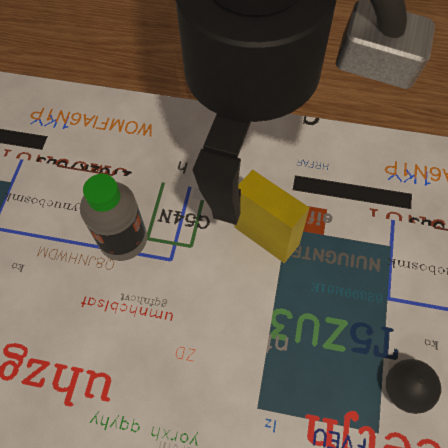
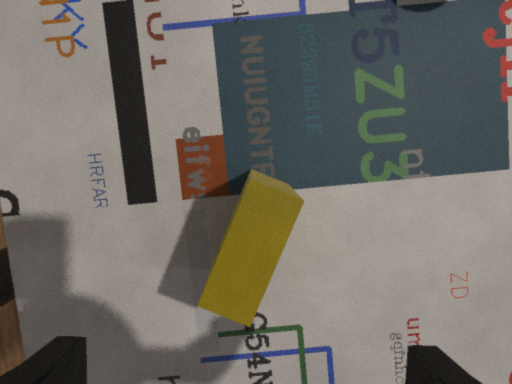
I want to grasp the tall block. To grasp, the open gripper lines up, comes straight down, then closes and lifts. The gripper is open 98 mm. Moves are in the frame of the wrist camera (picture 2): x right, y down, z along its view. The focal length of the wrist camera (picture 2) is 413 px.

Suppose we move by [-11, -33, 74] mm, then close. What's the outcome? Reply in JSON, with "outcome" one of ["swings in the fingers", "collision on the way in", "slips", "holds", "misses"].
{"outcome": "holds"}
